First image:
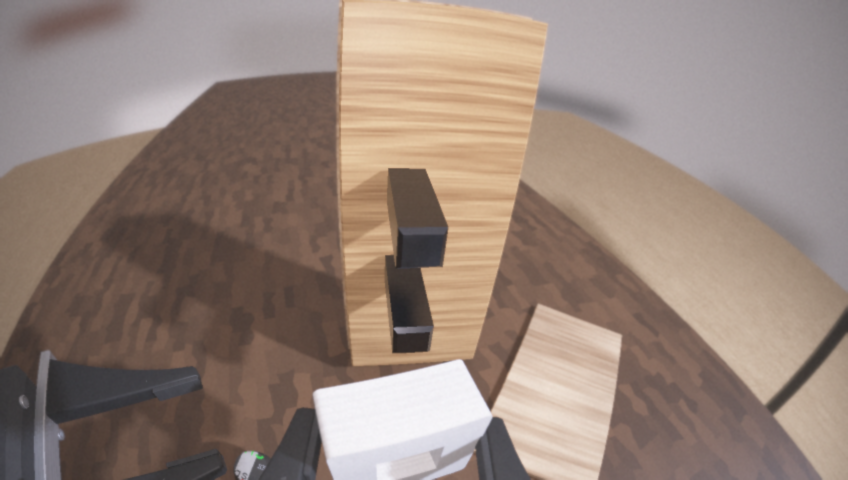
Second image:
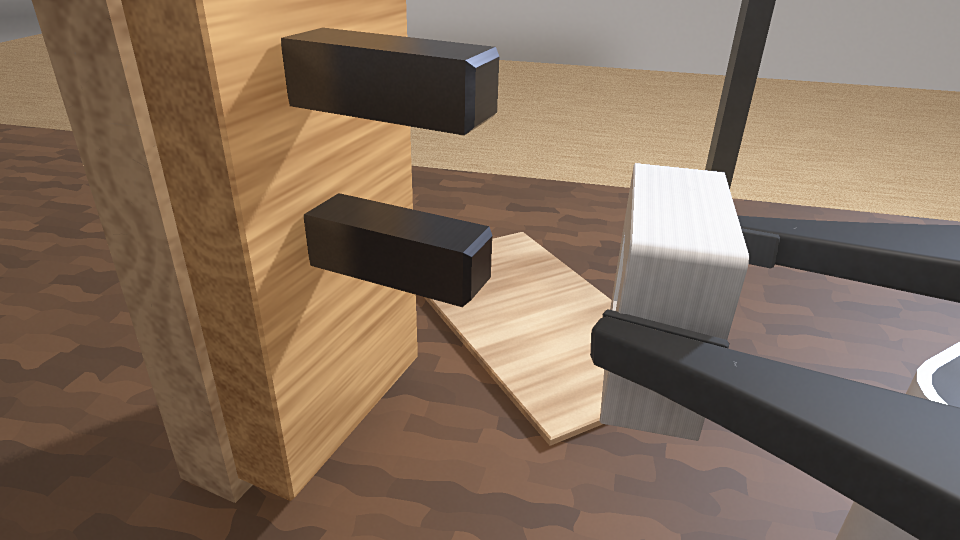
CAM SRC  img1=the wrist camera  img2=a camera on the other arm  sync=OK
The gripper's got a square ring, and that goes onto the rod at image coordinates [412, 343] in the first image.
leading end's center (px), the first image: [389, 412]
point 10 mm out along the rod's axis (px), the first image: [416, 365]
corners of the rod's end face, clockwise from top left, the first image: [397, 333], [430, 331], [427, 351], [396, 353]
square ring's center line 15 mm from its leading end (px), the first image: [406, 460]
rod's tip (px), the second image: [481, 267]
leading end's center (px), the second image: [617, 286]
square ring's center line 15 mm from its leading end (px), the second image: [700, 298]
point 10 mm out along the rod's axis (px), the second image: [522, 277]
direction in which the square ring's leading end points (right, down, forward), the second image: [-0.97, -0.14, 0.19]
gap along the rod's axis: 32.7 mm
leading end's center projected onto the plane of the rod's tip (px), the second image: [460, 249]
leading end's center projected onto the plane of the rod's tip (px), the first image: [380, 325]

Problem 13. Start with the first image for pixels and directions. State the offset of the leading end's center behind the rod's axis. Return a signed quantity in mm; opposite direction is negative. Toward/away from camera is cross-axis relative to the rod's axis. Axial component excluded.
-11.5

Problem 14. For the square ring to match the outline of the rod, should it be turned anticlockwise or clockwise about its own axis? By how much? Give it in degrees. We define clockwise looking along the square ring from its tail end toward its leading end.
0°

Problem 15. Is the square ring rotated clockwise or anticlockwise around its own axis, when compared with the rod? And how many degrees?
0°

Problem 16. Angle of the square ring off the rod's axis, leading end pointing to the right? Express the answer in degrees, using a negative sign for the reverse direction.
-11

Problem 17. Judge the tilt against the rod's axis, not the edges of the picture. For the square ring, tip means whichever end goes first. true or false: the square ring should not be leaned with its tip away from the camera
false

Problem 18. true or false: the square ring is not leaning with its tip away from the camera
true

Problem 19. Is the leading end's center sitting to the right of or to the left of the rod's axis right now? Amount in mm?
left, 10.1 mm

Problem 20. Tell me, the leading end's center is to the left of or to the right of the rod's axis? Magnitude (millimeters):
left, 10.1 mm

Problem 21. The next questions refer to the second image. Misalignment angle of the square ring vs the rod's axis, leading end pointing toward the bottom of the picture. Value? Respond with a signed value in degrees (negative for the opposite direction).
6

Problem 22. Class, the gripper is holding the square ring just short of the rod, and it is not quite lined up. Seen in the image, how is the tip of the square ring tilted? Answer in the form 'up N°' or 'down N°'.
down 6°
